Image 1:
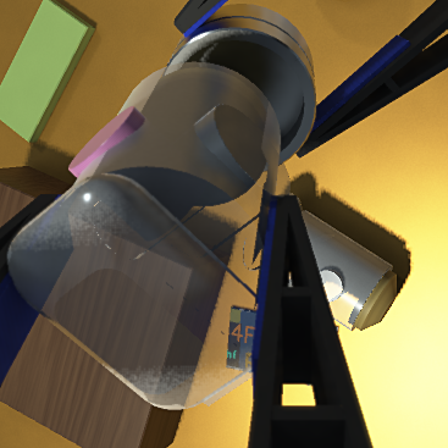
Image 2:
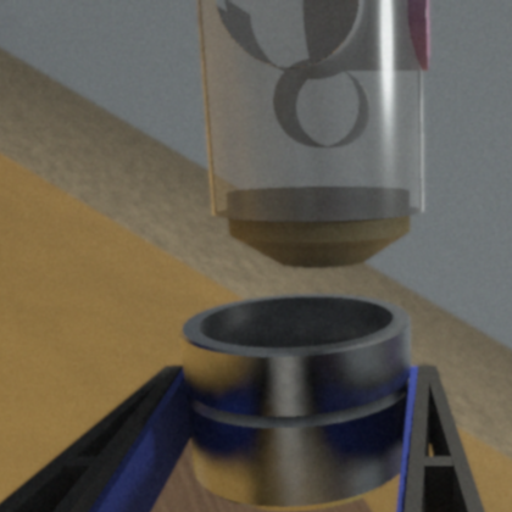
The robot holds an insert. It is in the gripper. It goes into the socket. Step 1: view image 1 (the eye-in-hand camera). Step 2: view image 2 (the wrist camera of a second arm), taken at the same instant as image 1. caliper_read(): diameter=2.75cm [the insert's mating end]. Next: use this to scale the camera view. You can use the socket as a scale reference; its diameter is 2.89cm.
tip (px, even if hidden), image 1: [205, 122]
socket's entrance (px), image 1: [237, 105]
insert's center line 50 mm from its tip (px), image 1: [158, 259]
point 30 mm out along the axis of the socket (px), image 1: [226, 163]
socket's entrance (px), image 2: [298, 319]
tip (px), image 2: [322, 261]
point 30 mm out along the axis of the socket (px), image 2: [286, 114]
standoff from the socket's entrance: 7.9 mm
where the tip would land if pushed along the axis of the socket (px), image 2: [325, 310]
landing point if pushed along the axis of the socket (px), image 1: [209, 109]

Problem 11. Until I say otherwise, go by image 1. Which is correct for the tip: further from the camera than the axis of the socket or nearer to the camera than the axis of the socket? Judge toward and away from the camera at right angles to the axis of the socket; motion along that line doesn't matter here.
further

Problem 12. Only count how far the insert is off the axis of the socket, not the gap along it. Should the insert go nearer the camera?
Yes

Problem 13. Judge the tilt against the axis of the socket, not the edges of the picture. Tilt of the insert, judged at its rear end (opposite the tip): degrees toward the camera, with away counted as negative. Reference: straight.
-2.1°

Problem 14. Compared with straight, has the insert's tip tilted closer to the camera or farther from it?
Closer to the camera.

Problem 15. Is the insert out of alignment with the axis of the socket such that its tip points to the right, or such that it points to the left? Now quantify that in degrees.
right, 1.3°

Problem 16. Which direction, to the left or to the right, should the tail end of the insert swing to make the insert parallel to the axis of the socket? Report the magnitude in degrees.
right, 1.3°
